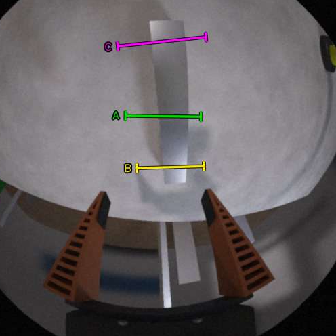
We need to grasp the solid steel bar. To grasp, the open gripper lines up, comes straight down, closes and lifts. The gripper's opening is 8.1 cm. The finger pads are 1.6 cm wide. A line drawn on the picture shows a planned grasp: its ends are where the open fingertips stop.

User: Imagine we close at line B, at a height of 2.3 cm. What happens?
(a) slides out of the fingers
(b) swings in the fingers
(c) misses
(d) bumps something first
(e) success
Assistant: b
